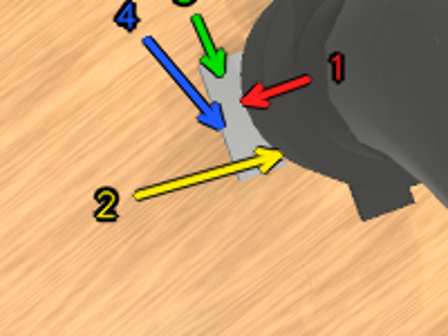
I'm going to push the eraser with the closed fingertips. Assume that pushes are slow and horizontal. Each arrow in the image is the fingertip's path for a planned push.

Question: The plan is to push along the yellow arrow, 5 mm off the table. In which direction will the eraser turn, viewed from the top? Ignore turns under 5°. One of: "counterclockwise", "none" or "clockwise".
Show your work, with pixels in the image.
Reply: The push goes from (137, 195) to (278, 155).
In the image, it goes mostly right.
The center of mass is at (241, 115).
The push's line passes below the center of mass.
Pushing right, below the center of mass, turns it counterclockwise.
Answer: counterclockwise
